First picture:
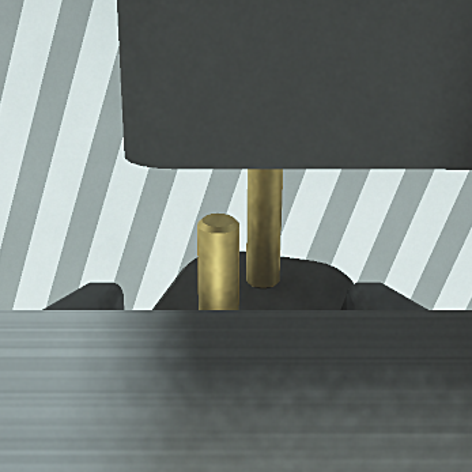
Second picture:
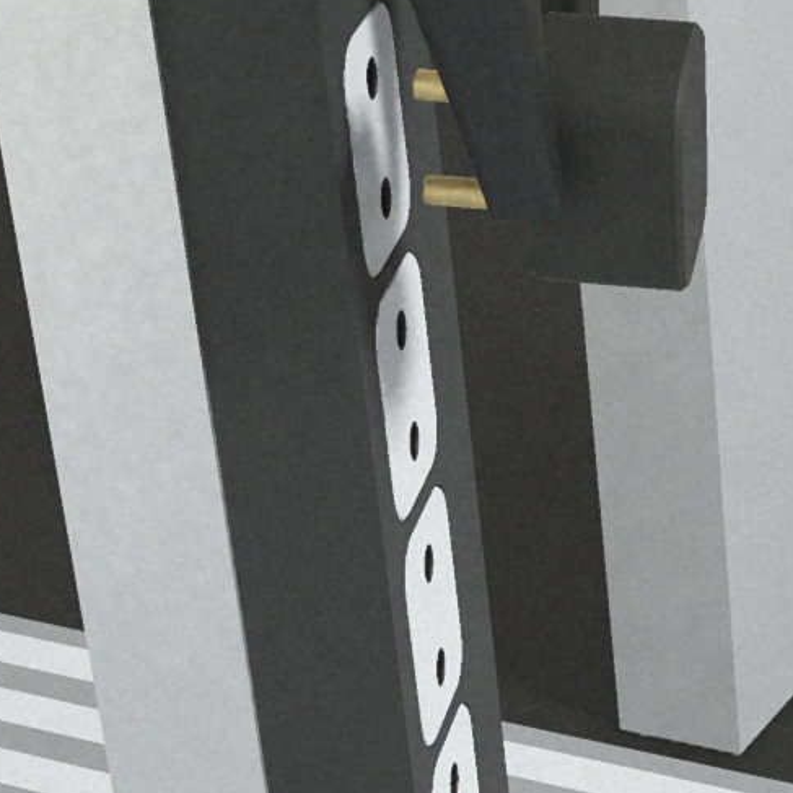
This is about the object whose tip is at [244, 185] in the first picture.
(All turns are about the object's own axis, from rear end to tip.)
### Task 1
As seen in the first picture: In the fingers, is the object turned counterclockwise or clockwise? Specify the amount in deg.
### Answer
Clockwise, 16.5 degrees
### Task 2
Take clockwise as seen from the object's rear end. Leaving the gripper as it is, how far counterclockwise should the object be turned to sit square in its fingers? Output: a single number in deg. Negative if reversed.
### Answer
-16.5
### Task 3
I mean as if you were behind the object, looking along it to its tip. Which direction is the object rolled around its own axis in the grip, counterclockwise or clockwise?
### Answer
Counterclockwise
